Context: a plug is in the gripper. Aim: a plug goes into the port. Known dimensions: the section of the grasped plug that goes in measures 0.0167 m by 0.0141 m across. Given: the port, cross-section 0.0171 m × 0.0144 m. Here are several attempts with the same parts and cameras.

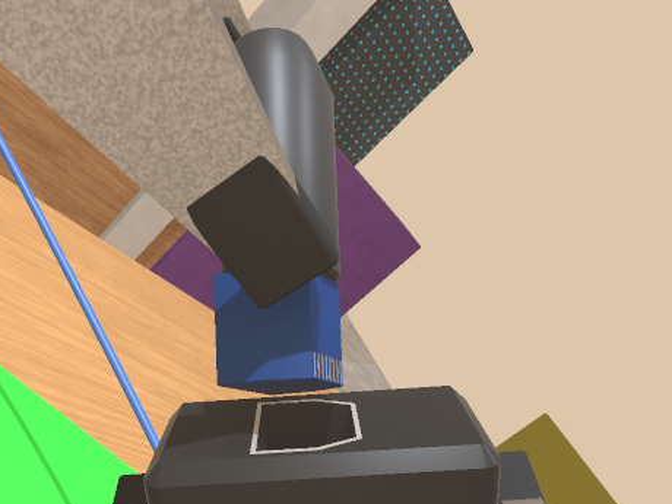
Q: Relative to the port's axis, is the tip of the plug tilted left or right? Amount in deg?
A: left, 2°
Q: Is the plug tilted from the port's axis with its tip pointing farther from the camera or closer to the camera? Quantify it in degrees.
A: closer, 28°
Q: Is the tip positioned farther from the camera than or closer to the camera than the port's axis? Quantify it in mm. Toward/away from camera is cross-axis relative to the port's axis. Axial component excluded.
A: farther, 2.1 mm
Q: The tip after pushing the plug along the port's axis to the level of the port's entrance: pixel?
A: (288, 419)

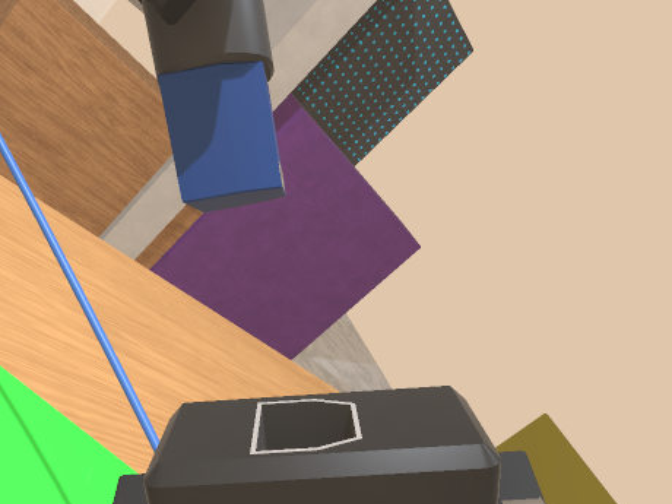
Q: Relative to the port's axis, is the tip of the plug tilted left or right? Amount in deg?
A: right, 5°
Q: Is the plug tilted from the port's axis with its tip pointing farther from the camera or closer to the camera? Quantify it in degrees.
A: closer, 11°
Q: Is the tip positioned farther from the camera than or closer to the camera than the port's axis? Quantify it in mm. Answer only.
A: farther, 14.4 mm
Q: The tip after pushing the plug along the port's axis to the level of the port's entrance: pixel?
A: (258, 392)

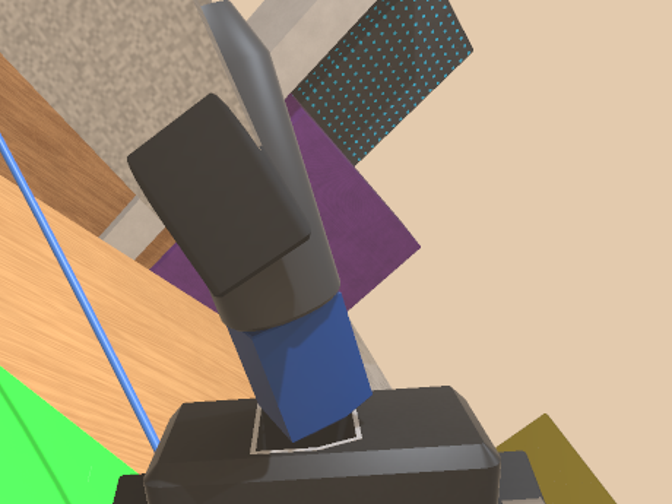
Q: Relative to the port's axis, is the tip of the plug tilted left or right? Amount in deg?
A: right, 15°
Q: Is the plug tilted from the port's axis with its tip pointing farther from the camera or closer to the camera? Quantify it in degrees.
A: farther, 3°
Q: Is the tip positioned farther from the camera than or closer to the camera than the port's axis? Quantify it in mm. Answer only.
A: farther, 0.8 mm
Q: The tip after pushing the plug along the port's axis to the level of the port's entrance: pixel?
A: (317, 420)

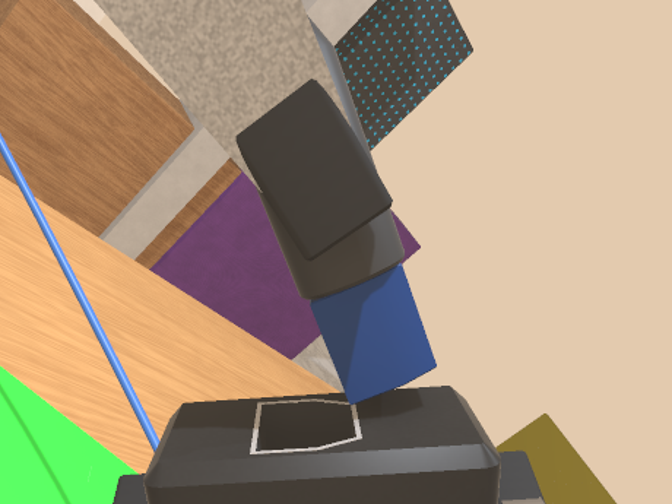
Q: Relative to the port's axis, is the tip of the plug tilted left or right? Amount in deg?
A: right, 19°
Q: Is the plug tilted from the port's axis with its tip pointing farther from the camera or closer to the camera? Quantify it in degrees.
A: closer, 4°
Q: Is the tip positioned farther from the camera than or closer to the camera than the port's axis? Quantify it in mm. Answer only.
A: farther, 8.4 mm
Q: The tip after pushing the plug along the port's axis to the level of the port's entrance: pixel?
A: (388, 398)

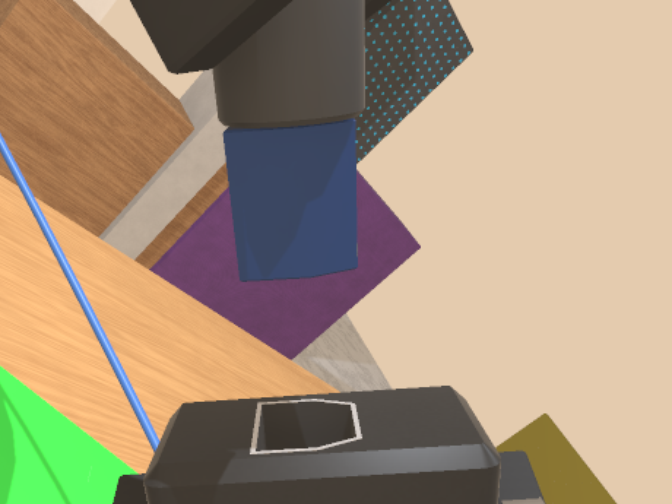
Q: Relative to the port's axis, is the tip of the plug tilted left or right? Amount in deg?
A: 0°
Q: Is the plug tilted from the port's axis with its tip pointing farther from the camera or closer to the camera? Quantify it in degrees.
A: farther, 6°
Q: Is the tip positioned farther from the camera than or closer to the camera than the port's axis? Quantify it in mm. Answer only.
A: closer, 4.5 mm
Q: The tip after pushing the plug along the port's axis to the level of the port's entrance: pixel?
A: (312, 435)

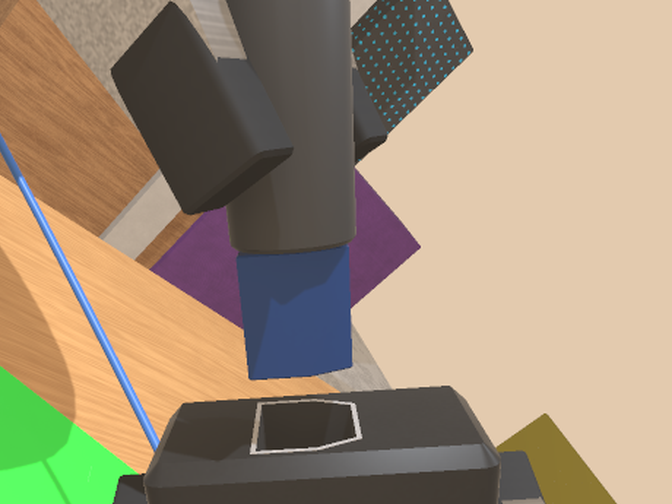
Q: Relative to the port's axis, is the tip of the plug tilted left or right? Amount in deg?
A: 0°
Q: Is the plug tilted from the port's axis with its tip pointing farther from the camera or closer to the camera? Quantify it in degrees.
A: 0°
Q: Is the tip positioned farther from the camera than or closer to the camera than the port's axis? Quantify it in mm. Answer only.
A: closer, 0.2 mm
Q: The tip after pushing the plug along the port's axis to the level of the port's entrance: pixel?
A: (305, 423)

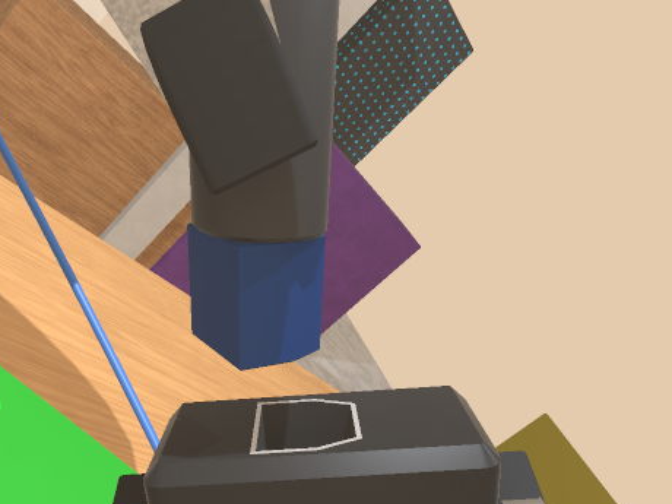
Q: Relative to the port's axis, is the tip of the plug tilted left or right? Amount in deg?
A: left, 6°
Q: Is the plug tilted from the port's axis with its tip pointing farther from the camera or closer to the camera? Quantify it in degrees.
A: farther, 2°
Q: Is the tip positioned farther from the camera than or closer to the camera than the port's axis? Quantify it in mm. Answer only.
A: farther, 2.2 mm
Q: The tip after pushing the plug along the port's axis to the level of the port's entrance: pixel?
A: (265, 420)

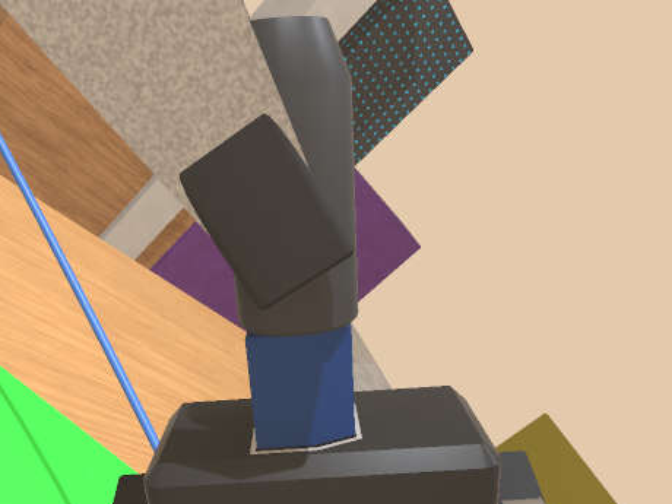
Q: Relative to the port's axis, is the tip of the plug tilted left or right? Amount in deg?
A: 0°
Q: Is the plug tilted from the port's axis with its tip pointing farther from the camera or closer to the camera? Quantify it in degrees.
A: 0°
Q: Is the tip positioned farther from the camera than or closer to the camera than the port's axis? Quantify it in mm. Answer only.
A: 0.0 mm
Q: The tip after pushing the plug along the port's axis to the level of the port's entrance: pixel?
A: (306, 423)
